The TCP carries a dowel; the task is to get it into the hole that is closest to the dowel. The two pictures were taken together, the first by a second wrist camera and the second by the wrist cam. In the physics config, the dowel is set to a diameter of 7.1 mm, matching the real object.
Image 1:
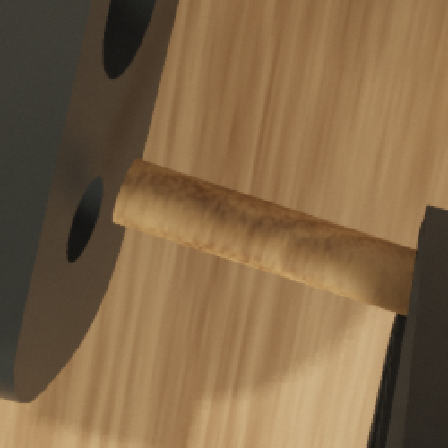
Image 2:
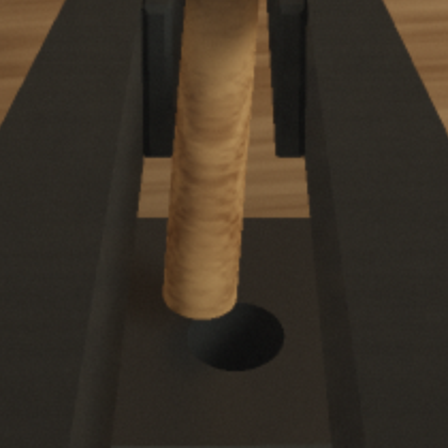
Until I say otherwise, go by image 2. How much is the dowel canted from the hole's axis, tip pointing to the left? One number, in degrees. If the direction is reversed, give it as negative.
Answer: 4
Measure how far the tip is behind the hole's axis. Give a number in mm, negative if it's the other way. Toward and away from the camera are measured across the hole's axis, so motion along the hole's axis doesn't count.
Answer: 2.1
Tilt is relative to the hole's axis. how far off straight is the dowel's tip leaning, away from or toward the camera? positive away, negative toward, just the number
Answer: -3°
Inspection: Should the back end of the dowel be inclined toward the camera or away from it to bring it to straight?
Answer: The back end should be inclined 3° toward the camera.
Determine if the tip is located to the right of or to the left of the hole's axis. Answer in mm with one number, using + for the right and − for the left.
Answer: -3.5
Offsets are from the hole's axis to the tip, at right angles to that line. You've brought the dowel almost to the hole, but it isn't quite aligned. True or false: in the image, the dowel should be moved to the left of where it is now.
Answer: False
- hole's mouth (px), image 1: [85, 219]
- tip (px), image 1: [125, 190]
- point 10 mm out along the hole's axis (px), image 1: [178, 244]
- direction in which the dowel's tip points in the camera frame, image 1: [-0.94, -0.33, -0.11]
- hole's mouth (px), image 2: [235, 335]
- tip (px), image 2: [199, 295]
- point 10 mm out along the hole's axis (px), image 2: [235, 243]
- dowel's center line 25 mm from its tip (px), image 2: [217, 54]
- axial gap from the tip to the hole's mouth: 2.9 mm
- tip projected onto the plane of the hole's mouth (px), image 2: [199, 320]
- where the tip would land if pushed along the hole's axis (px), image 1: [99, 183]
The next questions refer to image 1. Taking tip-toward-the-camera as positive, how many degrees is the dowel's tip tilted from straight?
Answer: 4 degrees
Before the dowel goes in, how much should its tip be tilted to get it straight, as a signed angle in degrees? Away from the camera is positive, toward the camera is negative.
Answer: +4°
